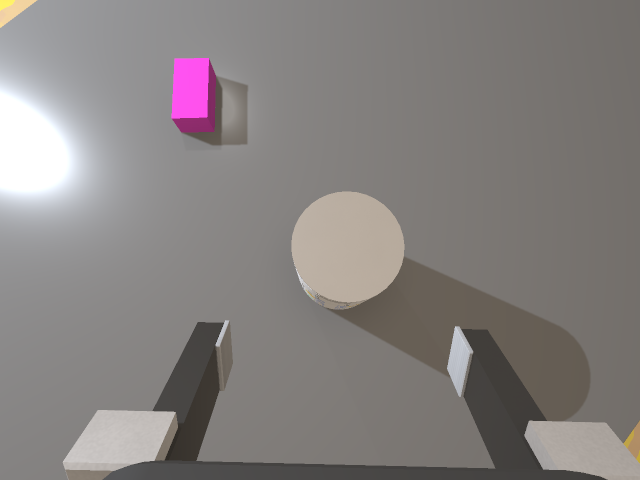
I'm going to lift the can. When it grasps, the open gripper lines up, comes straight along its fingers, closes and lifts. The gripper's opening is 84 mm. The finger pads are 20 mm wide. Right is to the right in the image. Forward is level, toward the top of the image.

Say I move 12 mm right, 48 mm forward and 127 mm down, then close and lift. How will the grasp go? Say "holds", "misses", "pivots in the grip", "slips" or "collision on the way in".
holds

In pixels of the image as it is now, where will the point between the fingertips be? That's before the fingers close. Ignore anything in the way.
[346, 268]

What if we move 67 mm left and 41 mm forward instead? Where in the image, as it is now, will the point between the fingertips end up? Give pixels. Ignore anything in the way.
[175, 239]

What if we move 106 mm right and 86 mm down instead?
[508, 337]

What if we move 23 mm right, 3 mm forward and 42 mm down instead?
[382, 333]

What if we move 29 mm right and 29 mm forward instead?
[412, 270]

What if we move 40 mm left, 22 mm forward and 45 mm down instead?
[256, 295]

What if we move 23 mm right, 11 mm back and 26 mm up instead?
[419, 383]

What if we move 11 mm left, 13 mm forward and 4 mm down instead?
[313, 311]

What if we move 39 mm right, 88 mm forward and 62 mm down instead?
[399, 185]
